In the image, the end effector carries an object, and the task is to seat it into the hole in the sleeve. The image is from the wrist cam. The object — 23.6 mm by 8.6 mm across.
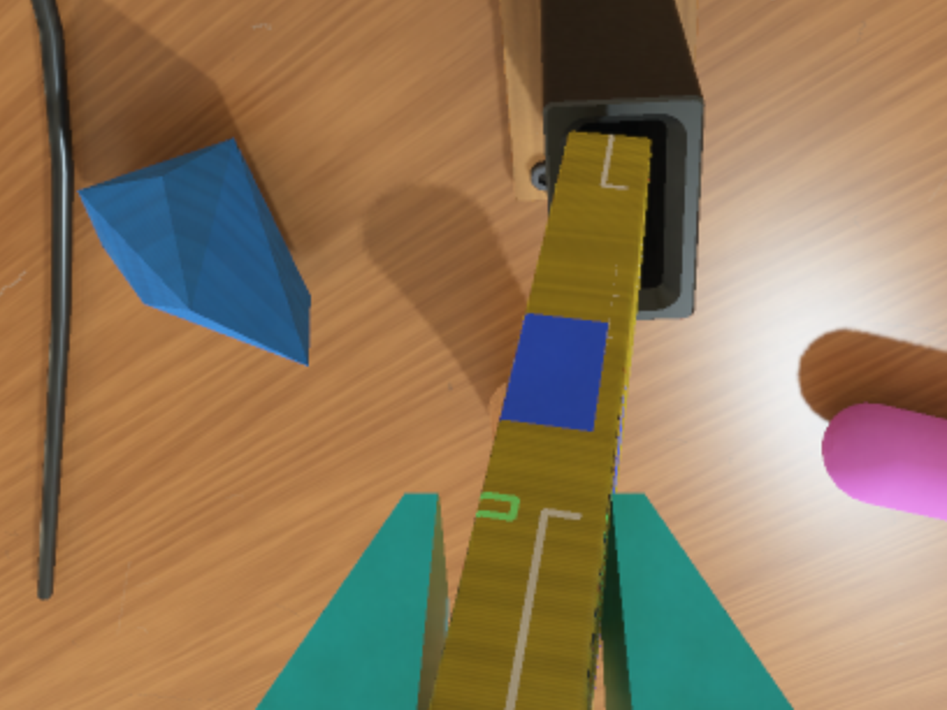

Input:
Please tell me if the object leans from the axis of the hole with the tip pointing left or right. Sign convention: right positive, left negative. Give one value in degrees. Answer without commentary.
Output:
10
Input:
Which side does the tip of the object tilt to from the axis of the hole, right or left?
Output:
Right
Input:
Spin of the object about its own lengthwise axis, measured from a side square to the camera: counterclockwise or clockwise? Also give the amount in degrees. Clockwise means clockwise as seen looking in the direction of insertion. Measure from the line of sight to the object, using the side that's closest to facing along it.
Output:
5° counterclockwise
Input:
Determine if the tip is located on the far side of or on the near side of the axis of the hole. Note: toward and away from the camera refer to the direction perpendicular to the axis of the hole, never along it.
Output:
Near side
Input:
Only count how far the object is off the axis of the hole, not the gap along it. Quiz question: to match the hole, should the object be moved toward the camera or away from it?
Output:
Away from it
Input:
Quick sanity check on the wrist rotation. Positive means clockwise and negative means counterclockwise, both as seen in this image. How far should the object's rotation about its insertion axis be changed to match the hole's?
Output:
-3°
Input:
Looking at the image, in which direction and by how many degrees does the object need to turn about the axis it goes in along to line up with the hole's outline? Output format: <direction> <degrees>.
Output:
counterclockwise 3
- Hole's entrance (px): (624, 220)
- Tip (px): (604, 224)
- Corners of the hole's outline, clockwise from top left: (578, 132), (669, 128), (664, 298), (584, 301)
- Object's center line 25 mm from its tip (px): (575, 400)
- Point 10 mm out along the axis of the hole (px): (631, 276)
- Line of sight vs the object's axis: 39°
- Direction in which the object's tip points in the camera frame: [0.17, -0.56, 0.81]
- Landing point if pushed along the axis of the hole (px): (600, 187)
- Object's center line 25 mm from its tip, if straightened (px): (623, 400)
